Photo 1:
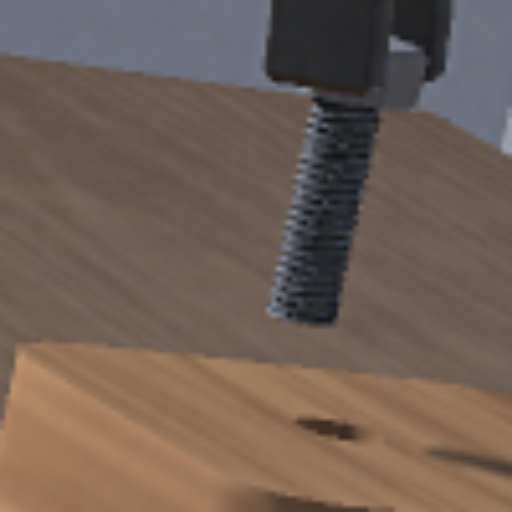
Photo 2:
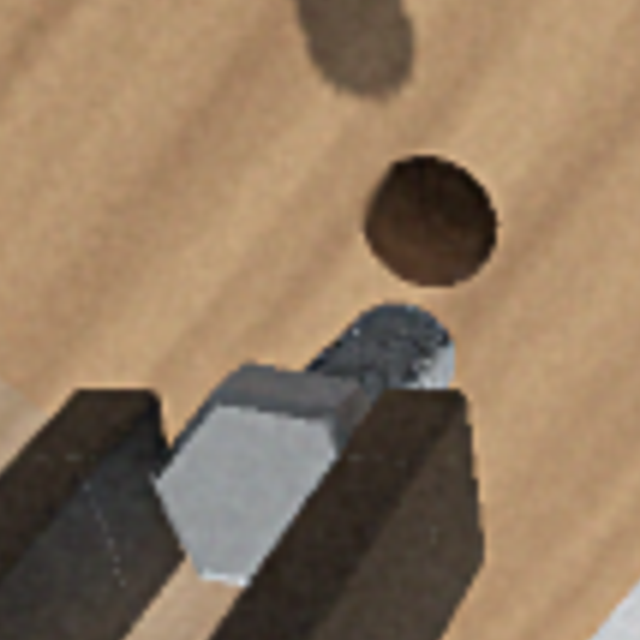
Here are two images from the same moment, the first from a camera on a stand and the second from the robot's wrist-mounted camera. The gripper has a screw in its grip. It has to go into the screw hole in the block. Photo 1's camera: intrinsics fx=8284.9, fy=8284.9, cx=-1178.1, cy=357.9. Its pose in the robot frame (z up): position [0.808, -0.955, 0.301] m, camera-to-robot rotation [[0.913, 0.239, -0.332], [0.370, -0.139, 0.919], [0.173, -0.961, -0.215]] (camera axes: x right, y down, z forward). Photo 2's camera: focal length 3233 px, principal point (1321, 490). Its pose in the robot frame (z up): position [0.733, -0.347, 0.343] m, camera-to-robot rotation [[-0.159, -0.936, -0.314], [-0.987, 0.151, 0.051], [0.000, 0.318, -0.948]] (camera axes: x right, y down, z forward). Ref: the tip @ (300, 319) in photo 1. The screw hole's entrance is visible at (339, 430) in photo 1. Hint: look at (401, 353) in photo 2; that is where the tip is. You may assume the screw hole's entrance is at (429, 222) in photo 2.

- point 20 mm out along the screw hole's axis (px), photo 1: (391, 192)
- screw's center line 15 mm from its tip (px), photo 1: (340, 140)
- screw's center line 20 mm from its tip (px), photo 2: (286, 472)
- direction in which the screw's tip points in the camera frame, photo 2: [0.00, -0.32, 0.95]
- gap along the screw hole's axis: 8.1 mm
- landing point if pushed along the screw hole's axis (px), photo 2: (441, 312)
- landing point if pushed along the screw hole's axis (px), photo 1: (280, 414)

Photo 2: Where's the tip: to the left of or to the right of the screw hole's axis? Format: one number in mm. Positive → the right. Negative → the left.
0.2

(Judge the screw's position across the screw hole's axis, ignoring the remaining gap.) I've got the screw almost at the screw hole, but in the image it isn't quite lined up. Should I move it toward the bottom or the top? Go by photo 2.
top
